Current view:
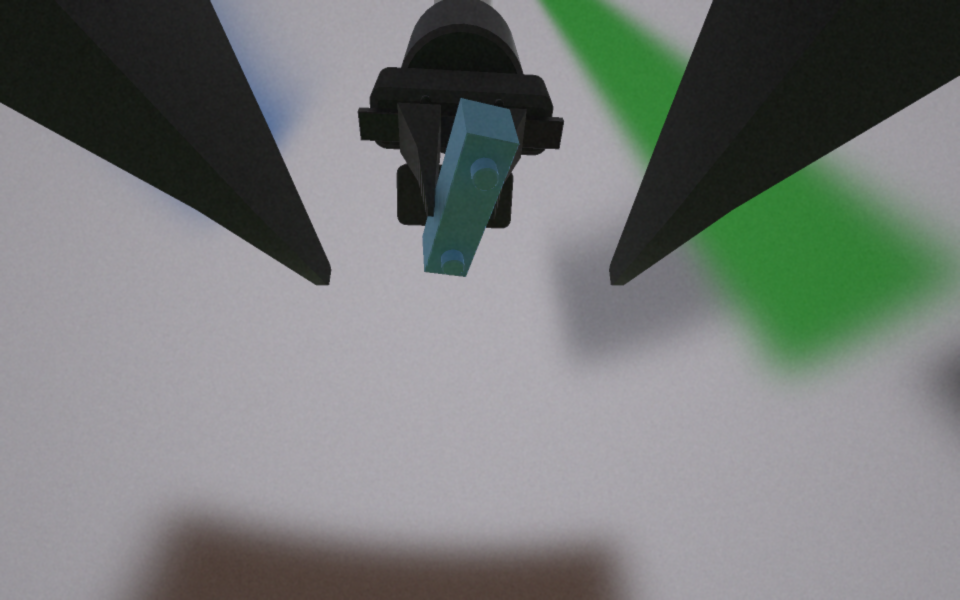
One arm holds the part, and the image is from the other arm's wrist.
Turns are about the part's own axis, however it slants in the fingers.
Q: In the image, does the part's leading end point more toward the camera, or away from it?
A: toward
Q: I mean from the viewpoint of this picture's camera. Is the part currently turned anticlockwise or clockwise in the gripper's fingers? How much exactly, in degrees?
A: clockwise, 13°
